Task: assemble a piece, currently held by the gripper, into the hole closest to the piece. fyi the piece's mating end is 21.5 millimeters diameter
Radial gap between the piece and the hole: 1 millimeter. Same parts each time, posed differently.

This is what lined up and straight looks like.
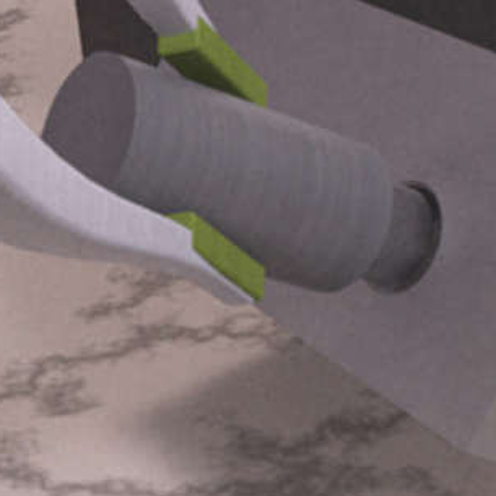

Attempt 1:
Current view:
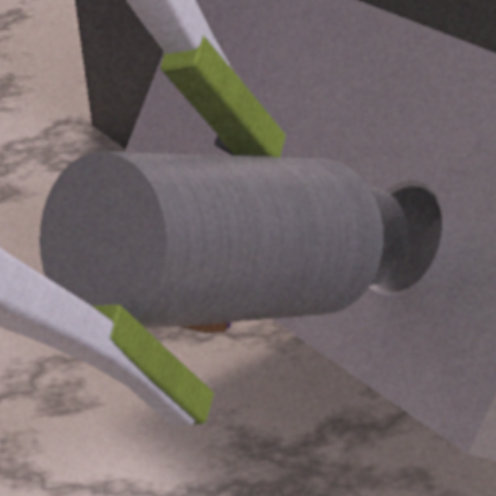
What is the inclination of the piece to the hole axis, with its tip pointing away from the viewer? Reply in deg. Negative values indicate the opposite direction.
15
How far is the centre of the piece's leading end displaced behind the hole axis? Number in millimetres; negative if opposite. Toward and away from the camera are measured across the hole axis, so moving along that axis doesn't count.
3
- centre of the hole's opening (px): [399, 237]

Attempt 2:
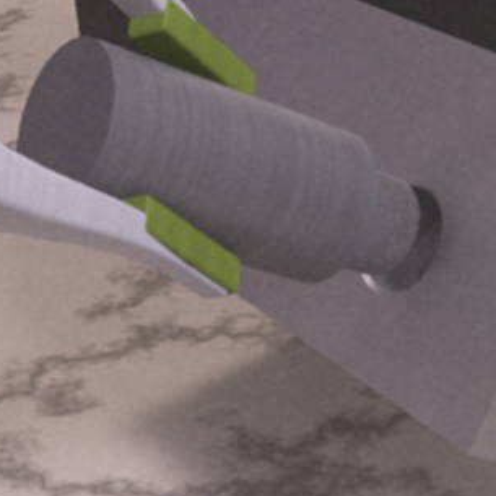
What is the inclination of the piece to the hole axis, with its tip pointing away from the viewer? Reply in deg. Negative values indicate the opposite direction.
0
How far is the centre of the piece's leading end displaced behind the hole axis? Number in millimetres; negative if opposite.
-2
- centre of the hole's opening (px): [399, 237]

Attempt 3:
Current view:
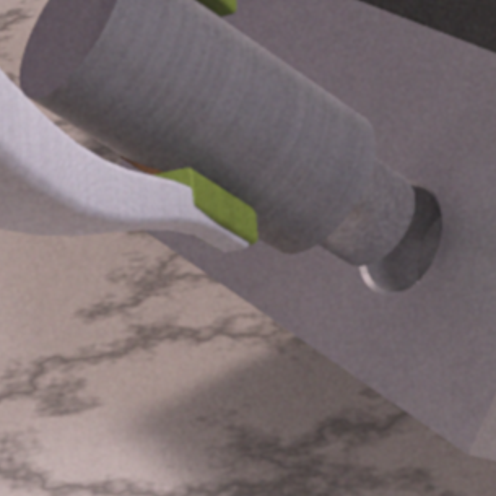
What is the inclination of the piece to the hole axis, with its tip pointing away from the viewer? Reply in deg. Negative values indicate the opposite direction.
-7
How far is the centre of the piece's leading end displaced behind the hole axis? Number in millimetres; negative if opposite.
-2
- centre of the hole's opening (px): [399, 237]

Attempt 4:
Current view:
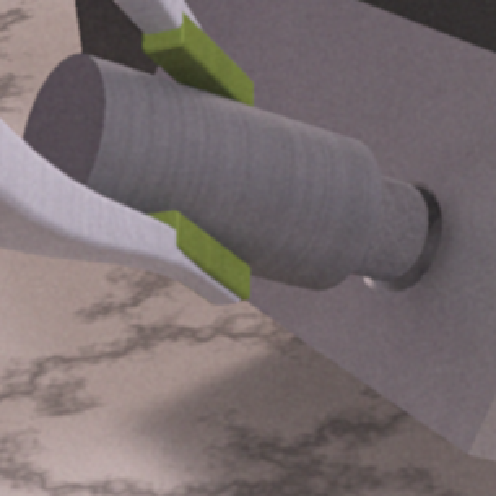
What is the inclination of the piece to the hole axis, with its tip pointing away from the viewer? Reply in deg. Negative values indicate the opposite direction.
-3
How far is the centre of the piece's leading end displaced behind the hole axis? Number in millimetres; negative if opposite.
-3
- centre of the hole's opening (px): [399, 237]

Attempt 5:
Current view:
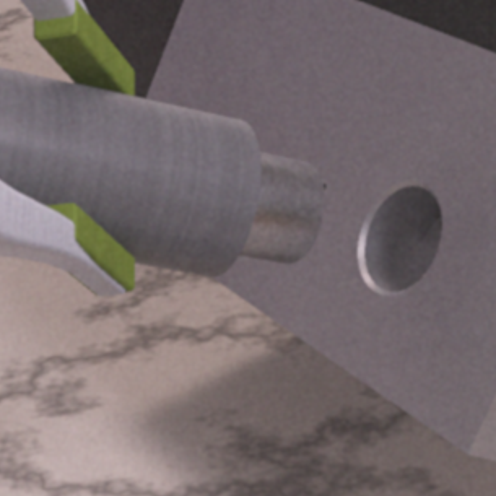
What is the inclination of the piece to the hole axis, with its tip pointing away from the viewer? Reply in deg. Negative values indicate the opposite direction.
-11
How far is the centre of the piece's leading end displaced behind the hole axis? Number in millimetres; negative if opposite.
2
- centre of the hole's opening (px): [399, 237]

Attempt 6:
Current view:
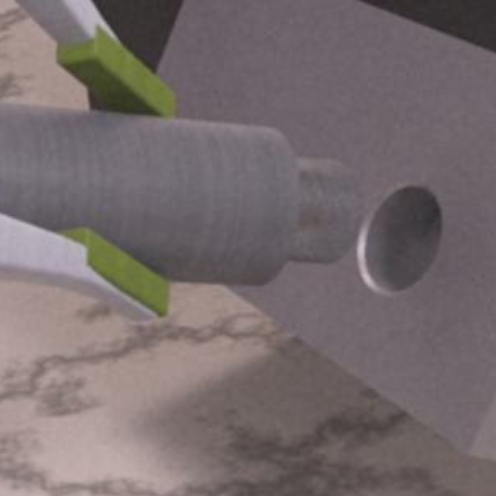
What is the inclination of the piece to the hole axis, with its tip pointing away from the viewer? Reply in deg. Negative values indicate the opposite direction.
-8
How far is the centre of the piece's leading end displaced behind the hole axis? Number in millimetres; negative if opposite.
0
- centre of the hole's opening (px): [399, 237]

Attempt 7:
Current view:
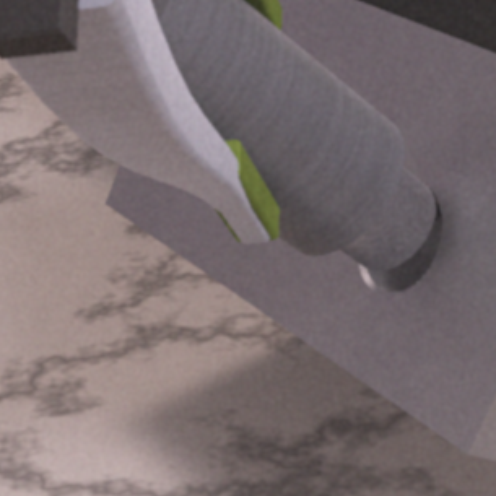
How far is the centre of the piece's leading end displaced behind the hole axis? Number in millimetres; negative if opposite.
-4
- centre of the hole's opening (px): [399, 237]
